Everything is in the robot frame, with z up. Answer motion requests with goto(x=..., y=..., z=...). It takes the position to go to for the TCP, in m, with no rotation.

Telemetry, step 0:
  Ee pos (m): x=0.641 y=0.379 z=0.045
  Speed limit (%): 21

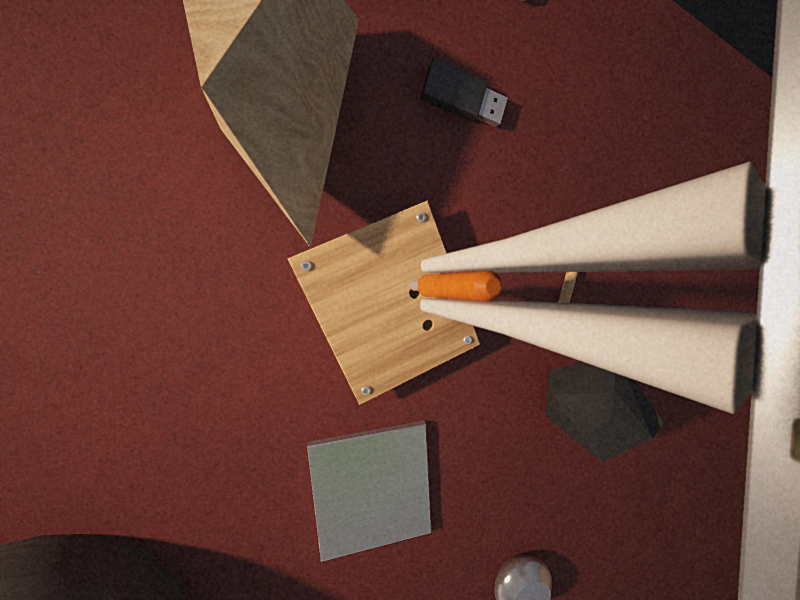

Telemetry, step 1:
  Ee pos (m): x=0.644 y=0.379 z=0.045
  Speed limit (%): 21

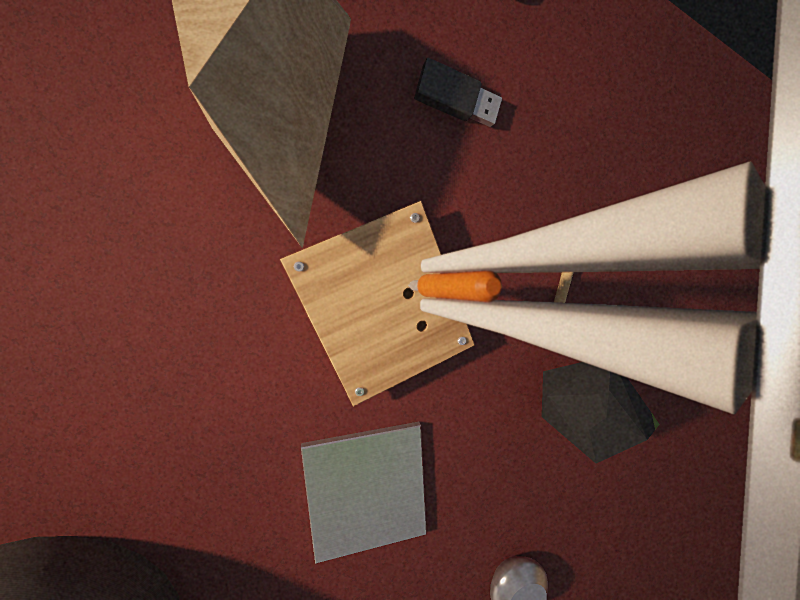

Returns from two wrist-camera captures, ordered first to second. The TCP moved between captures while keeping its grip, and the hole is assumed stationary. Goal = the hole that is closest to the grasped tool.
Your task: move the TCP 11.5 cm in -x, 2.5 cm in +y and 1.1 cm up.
goto(x=0.529, y=0.404, z=0.056)
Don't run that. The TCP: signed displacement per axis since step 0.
x=0.003 y=0.000 z=0.000
